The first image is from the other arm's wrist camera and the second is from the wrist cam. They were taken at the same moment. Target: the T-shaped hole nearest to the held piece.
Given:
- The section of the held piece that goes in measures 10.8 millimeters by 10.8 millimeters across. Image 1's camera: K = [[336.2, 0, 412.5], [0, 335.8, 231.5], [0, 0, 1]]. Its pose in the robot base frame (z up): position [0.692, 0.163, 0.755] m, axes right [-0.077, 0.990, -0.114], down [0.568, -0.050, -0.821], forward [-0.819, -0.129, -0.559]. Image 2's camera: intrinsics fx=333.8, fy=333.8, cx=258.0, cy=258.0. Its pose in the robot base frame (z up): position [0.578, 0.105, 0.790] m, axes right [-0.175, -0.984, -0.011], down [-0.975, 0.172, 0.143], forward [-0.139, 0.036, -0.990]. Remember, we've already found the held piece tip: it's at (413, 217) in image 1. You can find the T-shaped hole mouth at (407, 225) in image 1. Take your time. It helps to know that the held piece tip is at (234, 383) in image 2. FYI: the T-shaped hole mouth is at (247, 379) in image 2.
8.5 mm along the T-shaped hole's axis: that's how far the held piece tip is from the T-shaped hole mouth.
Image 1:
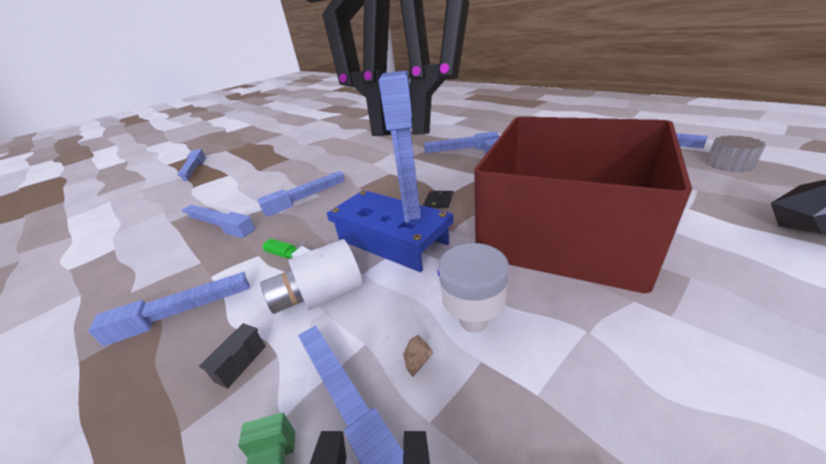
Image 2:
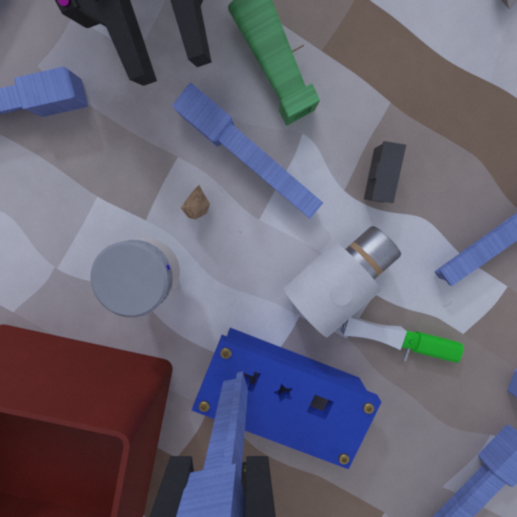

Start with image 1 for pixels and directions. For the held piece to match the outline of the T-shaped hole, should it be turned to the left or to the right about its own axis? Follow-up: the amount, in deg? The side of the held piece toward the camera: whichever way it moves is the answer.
left, 35.2°
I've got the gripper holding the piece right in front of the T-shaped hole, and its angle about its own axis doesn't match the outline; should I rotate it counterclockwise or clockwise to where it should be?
Rotate it 35.2° clockwise.
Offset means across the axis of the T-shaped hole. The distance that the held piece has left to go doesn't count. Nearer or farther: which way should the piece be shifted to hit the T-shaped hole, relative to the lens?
Farther
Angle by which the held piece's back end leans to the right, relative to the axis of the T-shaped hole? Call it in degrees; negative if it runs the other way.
0.0
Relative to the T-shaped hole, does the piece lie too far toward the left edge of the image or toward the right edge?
It lies too far toward the right edge.
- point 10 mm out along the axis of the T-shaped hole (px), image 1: (405, 213)
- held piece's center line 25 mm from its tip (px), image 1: (408, 185)
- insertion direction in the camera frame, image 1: [0.11, 0.82, 0.56]
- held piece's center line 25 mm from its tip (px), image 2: (230, 413)
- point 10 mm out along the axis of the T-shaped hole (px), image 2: (246, 389)
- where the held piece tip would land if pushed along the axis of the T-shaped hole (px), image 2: (236, 375)
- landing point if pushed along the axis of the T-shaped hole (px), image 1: (414, 227)
